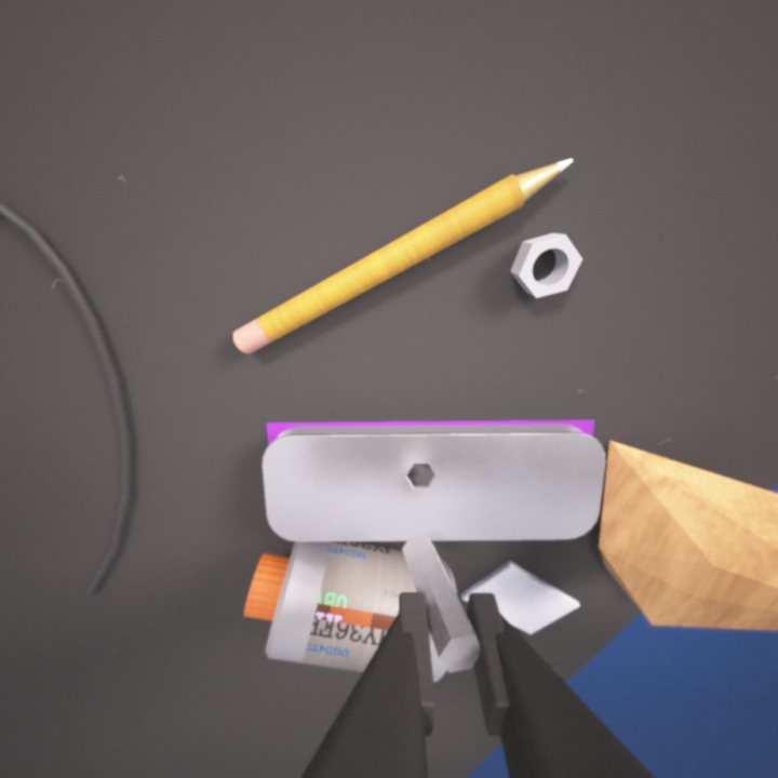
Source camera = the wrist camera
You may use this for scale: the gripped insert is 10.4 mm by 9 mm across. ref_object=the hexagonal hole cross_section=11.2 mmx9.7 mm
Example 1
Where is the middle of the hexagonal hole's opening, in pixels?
[421, 476]
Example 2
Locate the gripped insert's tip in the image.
[417, 547]
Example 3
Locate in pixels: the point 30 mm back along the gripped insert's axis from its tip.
[451, 629]
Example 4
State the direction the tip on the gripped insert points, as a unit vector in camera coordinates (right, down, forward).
[-0.18, -0.20, 0.96]
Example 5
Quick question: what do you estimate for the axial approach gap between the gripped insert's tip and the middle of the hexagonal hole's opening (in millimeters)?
22 mm
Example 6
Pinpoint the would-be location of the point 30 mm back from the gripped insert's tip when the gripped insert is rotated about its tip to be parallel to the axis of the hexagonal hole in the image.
[428, 631]
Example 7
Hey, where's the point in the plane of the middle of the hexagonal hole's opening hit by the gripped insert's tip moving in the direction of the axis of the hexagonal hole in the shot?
[413, 510]
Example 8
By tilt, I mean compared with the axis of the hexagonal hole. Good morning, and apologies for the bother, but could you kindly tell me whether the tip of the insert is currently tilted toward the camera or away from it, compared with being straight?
Toward
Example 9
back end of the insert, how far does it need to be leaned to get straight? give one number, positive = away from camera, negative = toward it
-2°
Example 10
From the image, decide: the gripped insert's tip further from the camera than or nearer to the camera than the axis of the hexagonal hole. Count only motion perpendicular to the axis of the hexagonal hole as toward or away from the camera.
Further
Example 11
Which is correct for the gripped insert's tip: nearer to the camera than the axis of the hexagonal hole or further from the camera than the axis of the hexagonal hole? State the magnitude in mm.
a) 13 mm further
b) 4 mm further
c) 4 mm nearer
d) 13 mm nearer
a
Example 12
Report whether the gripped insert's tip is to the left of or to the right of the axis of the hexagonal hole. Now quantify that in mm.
Left, 5 mm
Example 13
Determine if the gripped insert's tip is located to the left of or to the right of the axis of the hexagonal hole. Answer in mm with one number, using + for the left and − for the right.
5
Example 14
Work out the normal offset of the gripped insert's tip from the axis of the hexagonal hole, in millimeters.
14 mm
